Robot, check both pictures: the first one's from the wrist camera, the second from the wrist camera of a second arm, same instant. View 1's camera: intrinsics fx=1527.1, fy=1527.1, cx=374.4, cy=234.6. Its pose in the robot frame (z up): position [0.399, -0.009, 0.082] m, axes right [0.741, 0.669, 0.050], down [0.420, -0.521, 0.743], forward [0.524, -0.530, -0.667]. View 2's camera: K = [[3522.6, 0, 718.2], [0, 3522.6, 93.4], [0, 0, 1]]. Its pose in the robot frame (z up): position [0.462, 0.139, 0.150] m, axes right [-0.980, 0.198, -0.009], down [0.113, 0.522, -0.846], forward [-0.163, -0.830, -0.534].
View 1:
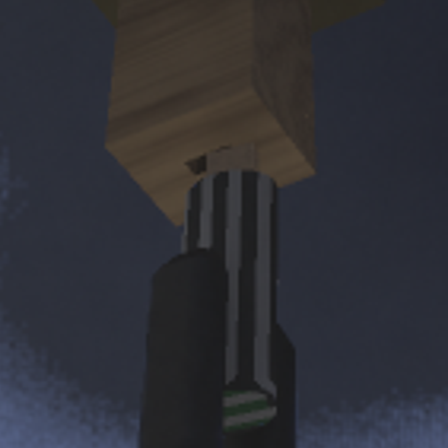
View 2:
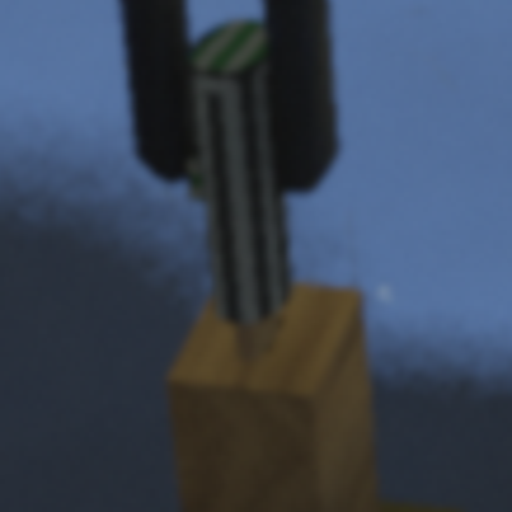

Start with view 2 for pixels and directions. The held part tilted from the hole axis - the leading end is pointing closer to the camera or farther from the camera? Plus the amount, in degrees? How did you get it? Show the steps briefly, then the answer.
If it were straight, the held part would be seen about 54° from end-on
It's seen about 55° from end-on
Its tail end leans 55 - 54 = 1° farther from the camera, so its leading end points closer to the camera
=> 1° closer
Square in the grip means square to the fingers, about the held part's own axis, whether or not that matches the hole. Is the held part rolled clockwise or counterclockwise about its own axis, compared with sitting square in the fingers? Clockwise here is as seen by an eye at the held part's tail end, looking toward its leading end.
Clockwise
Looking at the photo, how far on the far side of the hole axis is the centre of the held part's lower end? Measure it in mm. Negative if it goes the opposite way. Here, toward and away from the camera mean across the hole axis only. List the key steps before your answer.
View 2: leading end at x=258, y=347, hole at x=266, y=333
View 1: leading end at x=233, y=153, hole at x=212, y=160
Let g be the gap along the axis, d the offset away from view 2's camera, and s the offset to the right in view 2
s ≈ -0.7 mm
In view 2 it looks -1.0 mm out along the axis: 0.81 g + 0.58 d = -1.0
In view 1 it looks 1.8 mm across the axis (right is positive): -0.62 d - 0.78 s = 1.8
Solving: g = 0.2 mm, d = -2.0 mm
=> -2.0
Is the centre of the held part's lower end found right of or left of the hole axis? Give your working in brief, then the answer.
Leading end at x=258, y=347, hole at x=266, y=333
Gap along the axis ≈ 0.2 mm
Pushed straight in, it lands at x=258, y=349
Its miss has a component of 8.9 px left
Scale that way ≈ 13.13 px/mm
Offset = 8.9 / 13.13 = 0.7 mm
=> Left
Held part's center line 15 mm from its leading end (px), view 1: x=228, y=288
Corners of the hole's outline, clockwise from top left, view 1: x=184, y=162, x=229, y=144, x=240, y=158, x=195, y=175
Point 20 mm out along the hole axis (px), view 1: x=206, y=345
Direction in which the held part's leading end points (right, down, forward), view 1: [-0.04, -0.74, 0.67]
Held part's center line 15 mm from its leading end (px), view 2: x=244, y=183
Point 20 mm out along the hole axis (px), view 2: x=245, y=114
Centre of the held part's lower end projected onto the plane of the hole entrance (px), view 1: x=233, y=151
